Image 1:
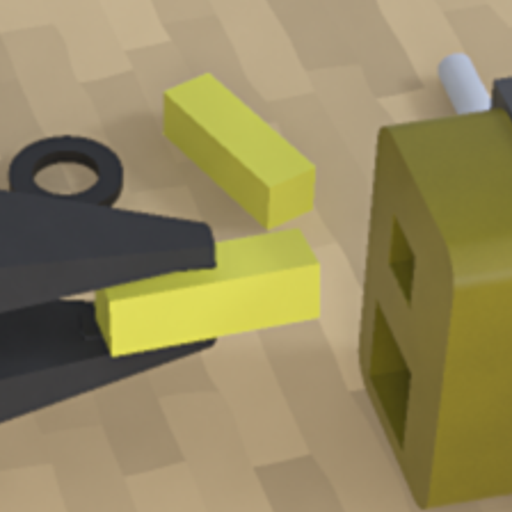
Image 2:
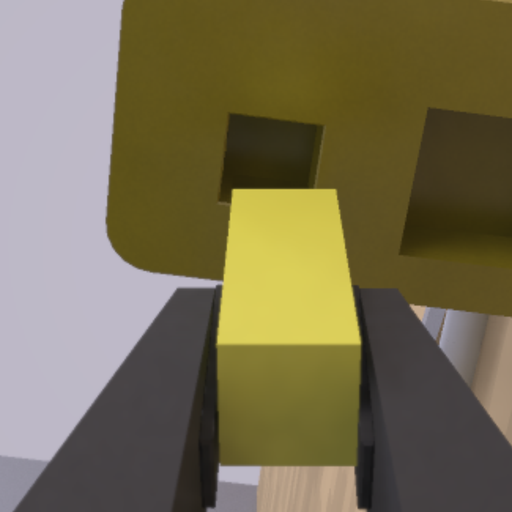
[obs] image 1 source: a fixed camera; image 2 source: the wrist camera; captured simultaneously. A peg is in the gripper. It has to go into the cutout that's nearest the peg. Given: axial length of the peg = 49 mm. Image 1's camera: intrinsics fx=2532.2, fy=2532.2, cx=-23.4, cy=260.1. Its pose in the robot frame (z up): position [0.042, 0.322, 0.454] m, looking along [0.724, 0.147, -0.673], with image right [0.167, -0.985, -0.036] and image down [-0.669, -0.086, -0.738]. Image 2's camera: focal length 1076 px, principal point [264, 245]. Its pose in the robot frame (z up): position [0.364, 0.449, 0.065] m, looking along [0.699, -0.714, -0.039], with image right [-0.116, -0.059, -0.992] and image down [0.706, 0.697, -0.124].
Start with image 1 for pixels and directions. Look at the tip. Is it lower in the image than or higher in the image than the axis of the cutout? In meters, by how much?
Higher, 0.001 m

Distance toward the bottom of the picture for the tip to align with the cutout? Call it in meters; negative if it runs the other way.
0.001

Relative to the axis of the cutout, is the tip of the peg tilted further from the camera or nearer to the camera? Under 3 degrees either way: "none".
none

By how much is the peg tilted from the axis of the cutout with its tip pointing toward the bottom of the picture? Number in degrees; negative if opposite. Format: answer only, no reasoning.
-1.1

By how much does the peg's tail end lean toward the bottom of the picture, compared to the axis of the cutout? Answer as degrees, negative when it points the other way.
1.1

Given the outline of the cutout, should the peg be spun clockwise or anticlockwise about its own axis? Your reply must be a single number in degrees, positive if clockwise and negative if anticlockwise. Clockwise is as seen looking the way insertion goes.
7.7

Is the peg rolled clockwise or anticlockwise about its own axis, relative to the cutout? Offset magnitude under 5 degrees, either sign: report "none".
Anticlockwise

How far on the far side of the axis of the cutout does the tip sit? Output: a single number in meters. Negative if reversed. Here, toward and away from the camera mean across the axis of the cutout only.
0.005

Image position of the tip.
[309, 272]

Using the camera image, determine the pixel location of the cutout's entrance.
[401, 260]

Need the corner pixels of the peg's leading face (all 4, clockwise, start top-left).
[299, 227], [319, 263], [319, 317], [298, 281]

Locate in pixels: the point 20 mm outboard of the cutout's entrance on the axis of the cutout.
[317, 273]

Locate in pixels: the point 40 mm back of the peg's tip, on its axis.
[141, 303]

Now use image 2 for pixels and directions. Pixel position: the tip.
[284, 236]

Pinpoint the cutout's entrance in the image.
[270, 165]

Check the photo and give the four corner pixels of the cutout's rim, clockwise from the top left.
[229, 114], [324, 126], [310, 214], [218, 202]

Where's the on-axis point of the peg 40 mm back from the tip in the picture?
[287, 365]

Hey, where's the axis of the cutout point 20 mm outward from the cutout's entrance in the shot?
[269, 209]

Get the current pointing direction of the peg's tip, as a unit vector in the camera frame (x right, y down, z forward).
[0.01, -0.38, 0.92]

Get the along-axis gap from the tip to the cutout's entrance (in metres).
0.021 m

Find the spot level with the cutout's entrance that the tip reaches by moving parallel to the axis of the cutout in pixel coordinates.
[283, 187]

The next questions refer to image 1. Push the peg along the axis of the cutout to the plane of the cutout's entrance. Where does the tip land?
[395, 258]

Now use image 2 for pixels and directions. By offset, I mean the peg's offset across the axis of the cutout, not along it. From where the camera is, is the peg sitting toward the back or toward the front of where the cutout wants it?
back

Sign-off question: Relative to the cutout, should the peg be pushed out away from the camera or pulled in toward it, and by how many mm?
In toward the camera, 4 mm

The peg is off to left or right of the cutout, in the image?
Right
